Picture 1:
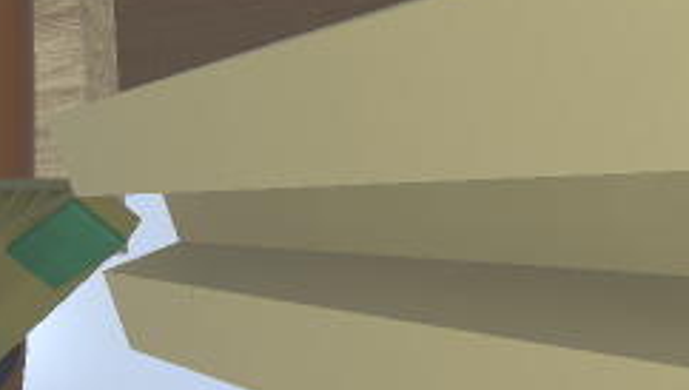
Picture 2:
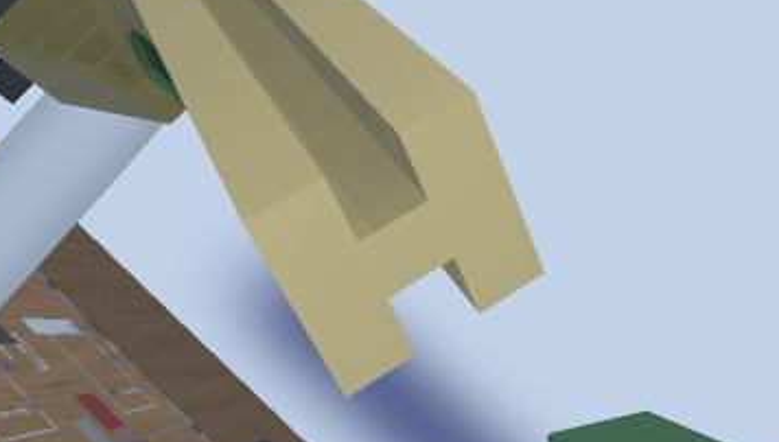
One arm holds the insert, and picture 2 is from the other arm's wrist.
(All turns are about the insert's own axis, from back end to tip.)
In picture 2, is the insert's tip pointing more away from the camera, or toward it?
toward
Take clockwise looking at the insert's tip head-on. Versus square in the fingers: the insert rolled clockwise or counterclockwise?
clockwise
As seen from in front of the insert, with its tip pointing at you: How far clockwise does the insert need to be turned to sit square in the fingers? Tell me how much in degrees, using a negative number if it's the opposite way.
-18
